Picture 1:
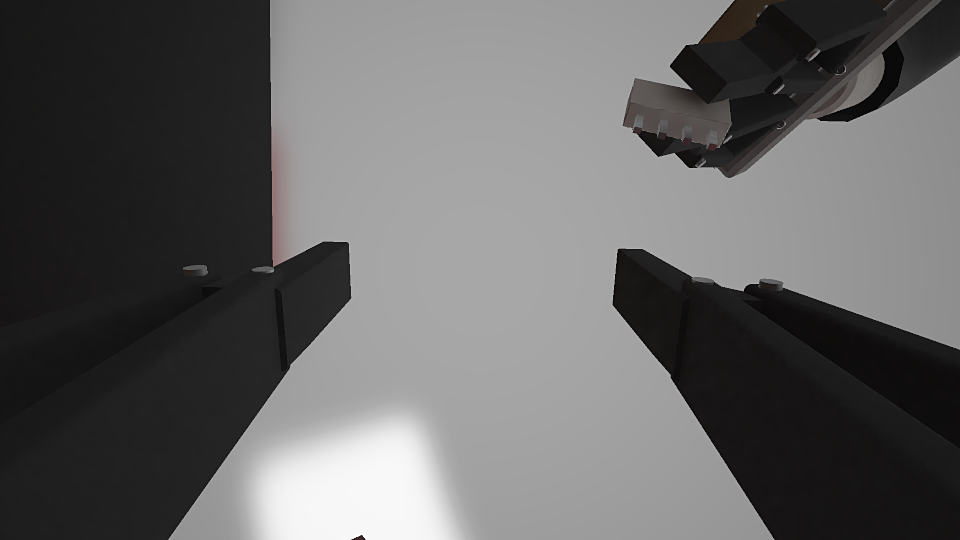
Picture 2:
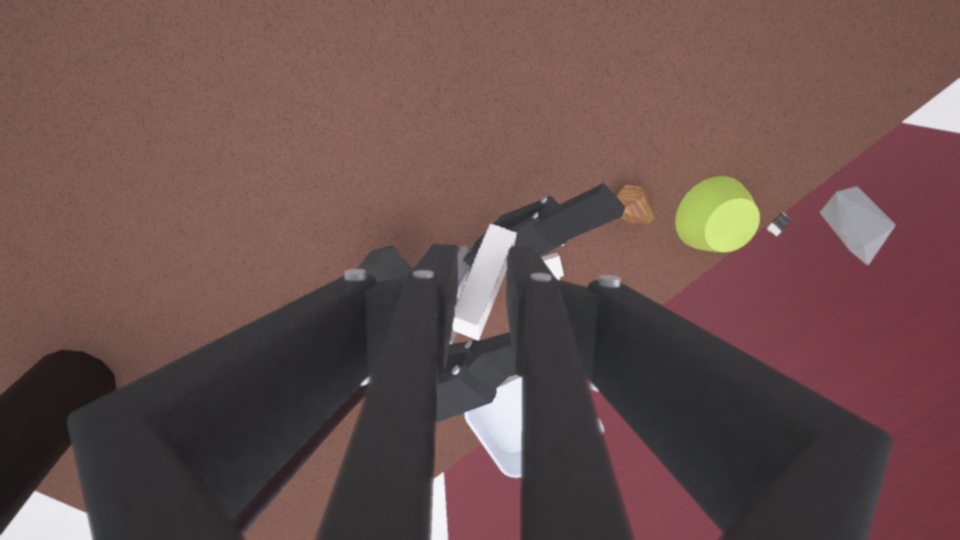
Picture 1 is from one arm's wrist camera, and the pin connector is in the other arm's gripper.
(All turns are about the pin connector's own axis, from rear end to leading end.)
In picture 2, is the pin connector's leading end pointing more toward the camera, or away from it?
Away
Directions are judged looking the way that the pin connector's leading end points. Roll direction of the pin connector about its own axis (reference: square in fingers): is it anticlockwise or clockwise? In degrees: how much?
Clockwise, 20 degrees
